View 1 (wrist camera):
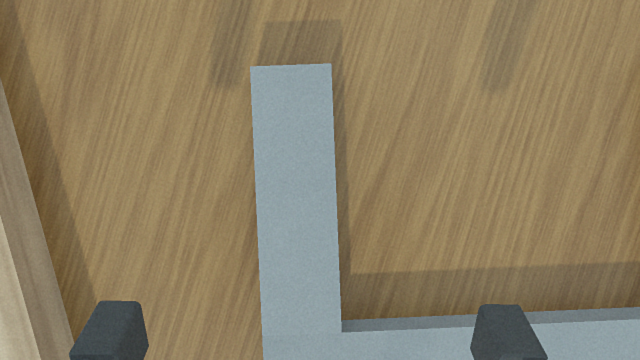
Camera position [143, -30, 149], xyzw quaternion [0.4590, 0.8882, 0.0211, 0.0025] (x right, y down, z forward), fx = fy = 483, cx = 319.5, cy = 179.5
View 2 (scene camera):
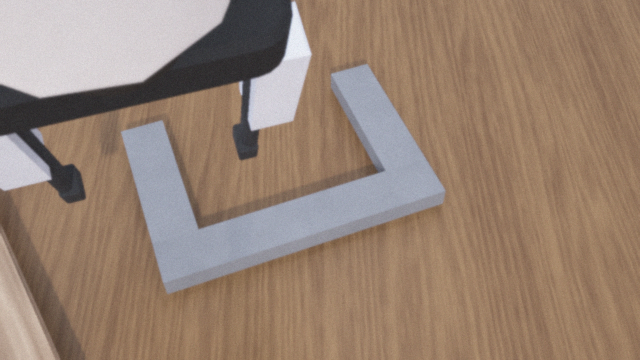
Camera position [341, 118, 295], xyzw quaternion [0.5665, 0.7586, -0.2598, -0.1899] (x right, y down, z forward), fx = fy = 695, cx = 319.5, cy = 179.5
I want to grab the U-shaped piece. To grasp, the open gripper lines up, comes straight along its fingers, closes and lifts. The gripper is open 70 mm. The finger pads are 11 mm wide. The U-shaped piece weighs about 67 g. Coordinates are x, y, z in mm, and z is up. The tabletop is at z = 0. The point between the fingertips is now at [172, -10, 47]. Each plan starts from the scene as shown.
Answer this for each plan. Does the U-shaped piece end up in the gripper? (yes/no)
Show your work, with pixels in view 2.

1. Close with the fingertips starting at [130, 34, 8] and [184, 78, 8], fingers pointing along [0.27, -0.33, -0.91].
Open fingertips: [284, 170] and [338, 278]
Their height above the table: 8 mm
Way in: clear.
The fingers overlap it by 5 mm from their tips.
Width at the pads: 22 mm
Once gripped, the pads press on it head-on.
Weight: about 67 g
Center of mass: [286, 184]
The pads can hold that.
Answer: yes

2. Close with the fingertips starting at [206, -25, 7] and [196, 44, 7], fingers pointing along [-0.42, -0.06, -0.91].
Open fingertips: [117, 265] and [261, 283]
Their height above the table: 7 mm
Way in: clear.
The fingers overlap it by 6 mm from their tips.
They meet a corner or a slope.
That's too steep for friction to hold.
Answer: no

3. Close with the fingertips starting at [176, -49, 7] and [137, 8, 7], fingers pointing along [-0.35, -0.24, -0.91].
Open fingertips: [101, 204] and [235, 170]
Their height above the table: 7 mm
Way in: clear.
The fingers overlap it by 7 mm from their tips.
Width at the pads: 22 mm
Once gripped, the pads press on it head-on.
Weight: about 67 g
Center of mass: [286, 184]
The pads can hold that.
Answer: yes

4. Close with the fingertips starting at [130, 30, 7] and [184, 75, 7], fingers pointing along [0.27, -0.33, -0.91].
Open fingertips: [278, 170] and [331, 277]
Their height above the table: 7 mm
Way in: clear.
The fingers overlap it by 6 mm from their tips.
Width at the pads: 22 mm
Once gripped, the pads press on it head-on.
Weight: about 67 g
Center of mass: [286, 184]
The pads can hold that.
Answer: yes

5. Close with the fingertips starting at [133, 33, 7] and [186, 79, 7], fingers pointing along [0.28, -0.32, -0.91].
Open fingertips: [281, 174] and [337, 282]
Their height above the table: 7 mm
Way in: clear.
The fingers overlap it by 6 mm from their tips.
Width at the pads: 22 mm
Once gripped, the pads press on it head-on.
Weight: about 67 g
Center of mass: [286, 184]
The pads can hold that.
Answer: yes

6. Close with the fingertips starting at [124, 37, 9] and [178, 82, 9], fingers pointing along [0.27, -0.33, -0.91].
Open fingertips: [293, 163] and [348, 269]
Their height above the table: 9 mm
Way in: clear.
The fingers overlap it by 4 mm from their tips.
Width at the pads: 22 mm
Once gripped, the pads press on it head-on.
Weight: about 67 g
Center of mass: [286, 184]
The pads can hold that.
Answer: yes

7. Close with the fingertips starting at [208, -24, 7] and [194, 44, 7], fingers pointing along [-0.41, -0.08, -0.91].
Open fingertips: [117, 269] and [262, 280]
Their height above the table: 7 mm
Way in: clear.
The fingers overlap it by 7 mm from their tips.
They meet a corner or a slope.
That's too steep for friction to hold.
Answer: no

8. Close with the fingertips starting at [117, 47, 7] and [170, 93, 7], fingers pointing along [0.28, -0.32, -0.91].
Open fingertips: [316, 158] and [375, 262]
Their height above the table: 7 mm
Way in: clear.
The fingers overlap it by 7 mm from their tips.
Width at the pads: 23 mm
Once gripped, the pads press on it head-on.
Weight: about 67 g
Center of mass: [286, 184]
The pads can hold that.
Answer: yes
